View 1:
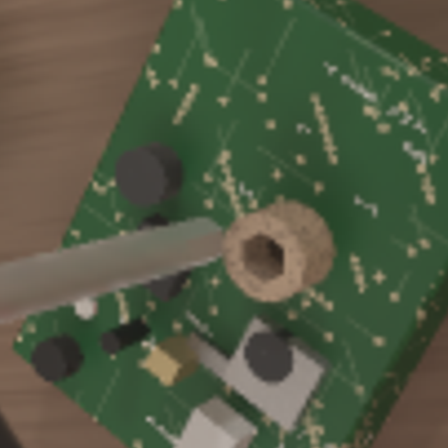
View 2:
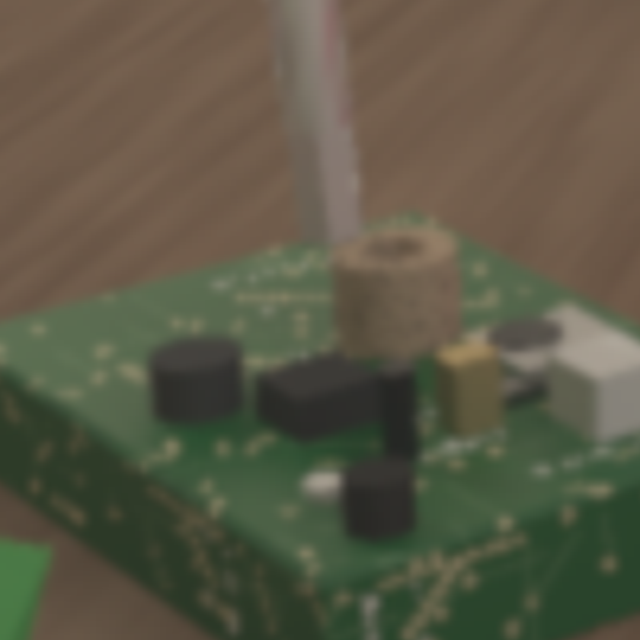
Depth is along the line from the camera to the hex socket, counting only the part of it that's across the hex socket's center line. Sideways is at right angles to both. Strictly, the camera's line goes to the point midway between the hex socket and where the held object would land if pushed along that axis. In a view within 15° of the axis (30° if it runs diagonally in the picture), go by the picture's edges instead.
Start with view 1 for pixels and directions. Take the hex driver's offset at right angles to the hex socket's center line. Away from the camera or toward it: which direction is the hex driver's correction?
Toward the camera.
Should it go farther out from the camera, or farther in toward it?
Farther in toward the camera, 4.3 mm.
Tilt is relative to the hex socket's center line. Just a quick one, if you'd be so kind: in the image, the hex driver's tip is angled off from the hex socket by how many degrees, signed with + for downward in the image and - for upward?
+3.7°
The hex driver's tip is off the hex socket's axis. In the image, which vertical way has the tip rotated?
Down
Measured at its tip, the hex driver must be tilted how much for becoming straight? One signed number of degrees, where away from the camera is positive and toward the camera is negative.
-3.0°
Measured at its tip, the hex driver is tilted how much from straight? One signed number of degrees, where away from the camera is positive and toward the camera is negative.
+3.0°
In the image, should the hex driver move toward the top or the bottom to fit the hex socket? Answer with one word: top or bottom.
bottom
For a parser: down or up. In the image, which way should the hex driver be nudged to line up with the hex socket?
down
